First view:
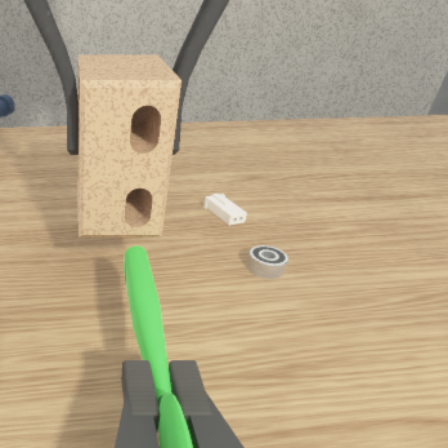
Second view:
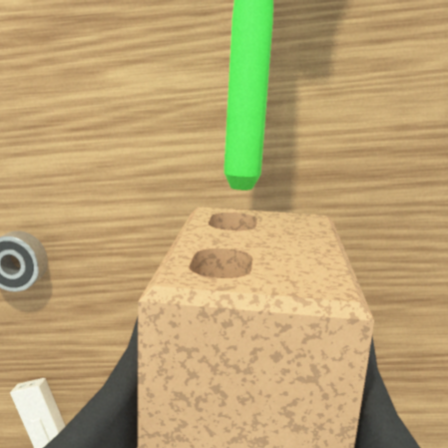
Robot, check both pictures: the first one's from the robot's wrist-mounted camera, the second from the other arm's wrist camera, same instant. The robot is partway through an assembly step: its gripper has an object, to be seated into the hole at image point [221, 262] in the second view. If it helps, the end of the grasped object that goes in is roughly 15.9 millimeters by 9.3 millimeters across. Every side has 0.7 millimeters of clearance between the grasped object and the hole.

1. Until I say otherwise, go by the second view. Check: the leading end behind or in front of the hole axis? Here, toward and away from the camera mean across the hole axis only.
behind
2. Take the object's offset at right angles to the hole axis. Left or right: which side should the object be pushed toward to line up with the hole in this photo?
left
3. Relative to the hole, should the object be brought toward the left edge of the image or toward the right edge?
It should be brought toward the left edge.
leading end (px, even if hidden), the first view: (134, 257)
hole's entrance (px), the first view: (145, 130)
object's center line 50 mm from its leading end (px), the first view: (150, 337)
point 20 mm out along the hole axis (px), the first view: (153, 148)
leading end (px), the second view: (241, 186)
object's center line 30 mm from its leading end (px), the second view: (250, 61)
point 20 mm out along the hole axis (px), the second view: (228, 145)
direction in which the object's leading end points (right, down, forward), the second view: [-0.04, 0.93, 0.35]
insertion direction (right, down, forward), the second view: [-0.04, 0.93, 0.35]
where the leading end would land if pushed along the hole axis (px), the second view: (240, 202)
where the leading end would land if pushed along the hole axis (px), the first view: (133, 252)
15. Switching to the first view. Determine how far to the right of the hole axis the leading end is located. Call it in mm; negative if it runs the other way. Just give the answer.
-17.3
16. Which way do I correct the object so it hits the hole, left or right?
right
